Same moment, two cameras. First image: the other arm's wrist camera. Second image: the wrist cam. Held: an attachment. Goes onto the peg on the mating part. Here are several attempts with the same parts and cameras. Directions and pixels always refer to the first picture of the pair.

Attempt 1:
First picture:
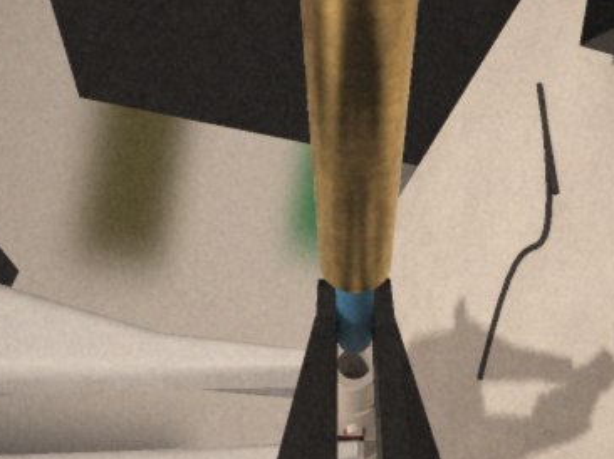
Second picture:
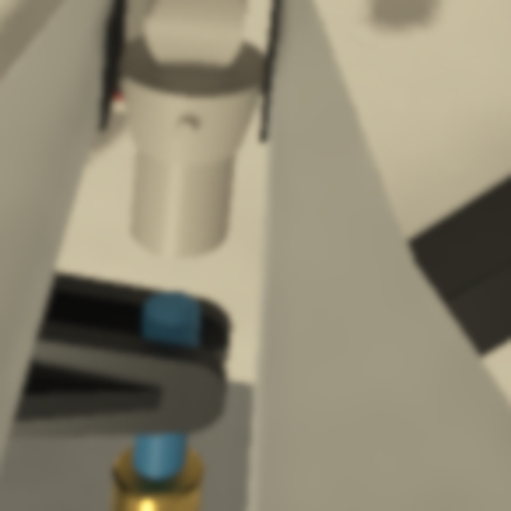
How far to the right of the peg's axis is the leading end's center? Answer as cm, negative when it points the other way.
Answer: 0.00
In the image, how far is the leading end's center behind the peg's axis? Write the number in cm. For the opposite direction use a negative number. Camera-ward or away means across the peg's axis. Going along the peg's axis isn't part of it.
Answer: 0.00
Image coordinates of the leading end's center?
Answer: (354, 363)
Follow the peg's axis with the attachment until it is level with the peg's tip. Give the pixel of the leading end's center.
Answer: (354, 341)
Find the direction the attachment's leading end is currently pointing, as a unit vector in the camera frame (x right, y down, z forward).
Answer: [0.04, -0.65, -0.76]
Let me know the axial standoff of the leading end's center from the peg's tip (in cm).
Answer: 1.01

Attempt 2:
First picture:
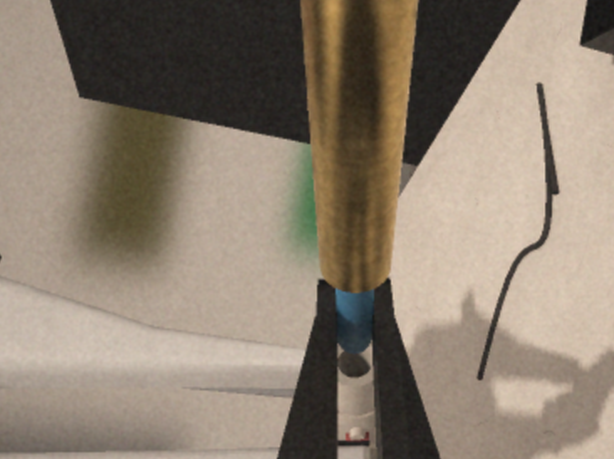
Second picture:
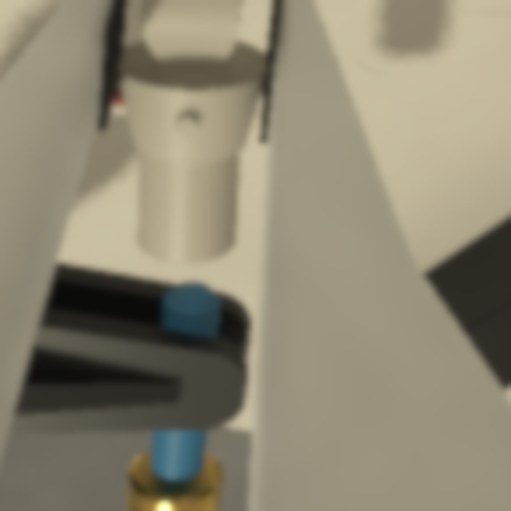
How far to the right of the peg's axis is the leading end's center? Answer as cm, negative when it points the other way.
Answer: 0.02
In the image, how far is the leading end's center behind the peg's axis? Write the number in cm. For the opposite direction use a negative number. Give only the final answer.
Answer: -0.13
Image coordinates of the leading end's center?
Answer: (355, 361)
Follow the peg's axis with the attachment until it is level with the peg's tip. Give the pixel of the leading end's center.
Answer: (355, 346)
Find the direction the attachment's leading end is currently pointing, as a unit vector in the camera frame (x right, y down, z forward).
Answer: [0.01, -0.69, -0.72]
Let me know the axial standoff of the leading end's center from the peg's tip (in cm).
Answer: 0.68

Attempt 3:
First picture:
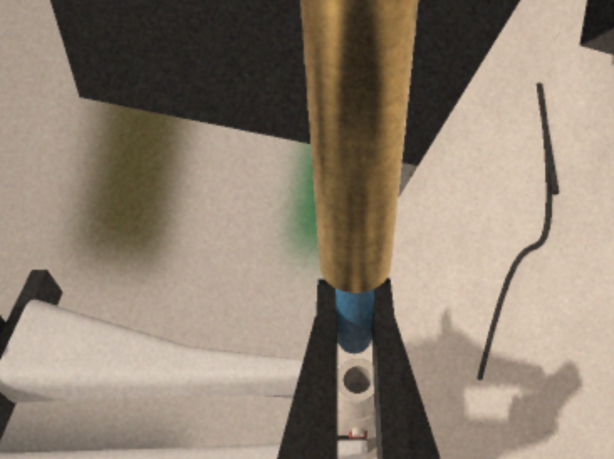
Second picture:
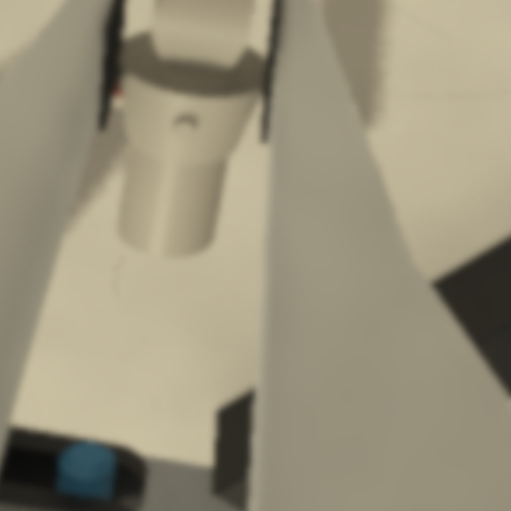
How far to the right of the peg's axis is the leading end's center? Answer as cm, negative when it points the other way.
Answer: 0.09
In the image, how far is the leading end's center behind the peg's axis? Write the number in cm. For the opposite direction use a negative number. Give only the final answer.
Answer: 0.68
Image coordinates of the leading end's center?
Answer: (357, 379)
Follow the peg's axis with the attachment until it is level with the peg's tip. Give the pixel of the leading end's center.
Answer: (359, 312)
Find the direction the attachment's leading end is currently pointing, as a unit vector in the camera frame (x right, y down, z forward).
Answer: [0.03, -0.61, -0.79]
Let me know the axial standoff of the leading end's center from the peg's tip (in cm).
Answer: 3.37

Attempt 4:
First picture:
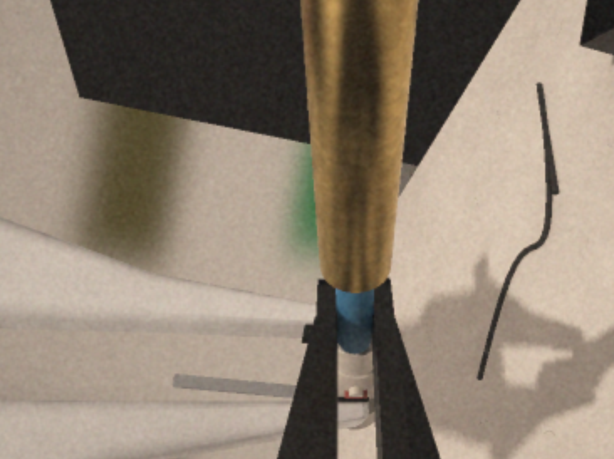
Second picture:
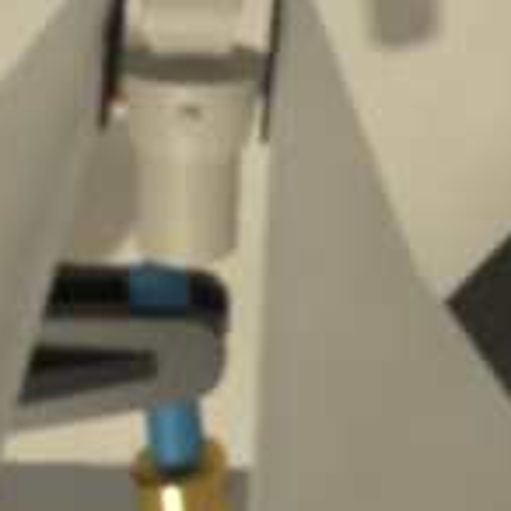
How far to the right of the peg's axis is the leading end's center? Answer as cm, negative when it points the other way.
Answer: 0.02
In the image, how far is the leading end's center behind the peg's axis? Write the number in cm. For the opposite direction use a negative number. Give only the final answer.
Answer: 0.39
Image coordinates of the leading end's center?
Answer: (355, 329)
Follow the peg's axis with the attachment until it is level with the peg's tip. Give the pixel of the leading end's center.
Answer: (355, 324)
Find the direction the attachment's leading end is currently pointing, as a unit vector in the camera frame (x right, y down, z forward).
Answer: [0.04, -0.55, -0.83]
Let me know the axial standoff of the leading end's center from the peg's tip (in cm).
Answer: 0.18

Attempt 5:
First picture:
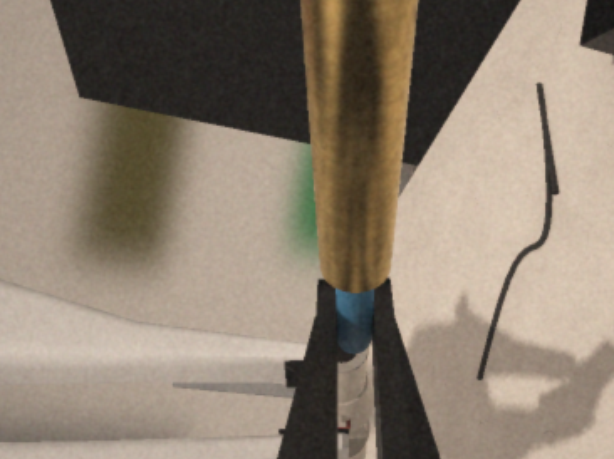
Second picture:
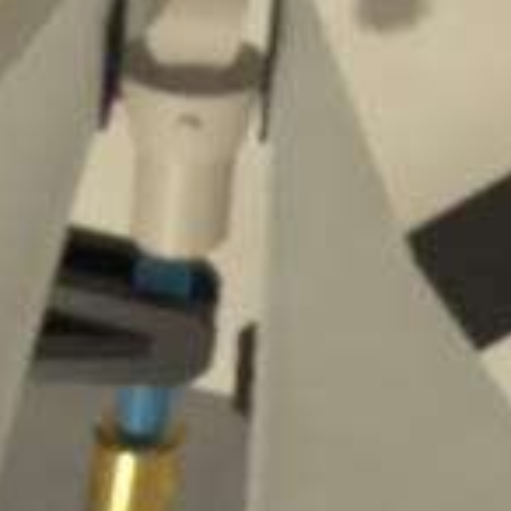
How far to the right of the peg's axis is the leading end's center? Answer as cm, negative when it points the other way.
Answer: -0.28
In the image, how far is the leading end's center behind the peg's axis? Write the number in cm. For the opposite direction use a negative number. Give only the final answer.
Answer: 0.10
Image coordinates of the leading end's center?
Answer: (341, 347)
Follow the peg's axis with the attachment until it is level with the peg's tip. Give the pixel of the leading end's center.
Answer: (341, 337)
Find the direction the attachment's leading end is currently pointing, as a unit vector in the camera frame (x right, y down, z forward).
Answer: [0.08, -0.70, -0.71]
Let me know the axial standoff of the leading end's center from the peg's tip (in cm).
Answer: 0.46
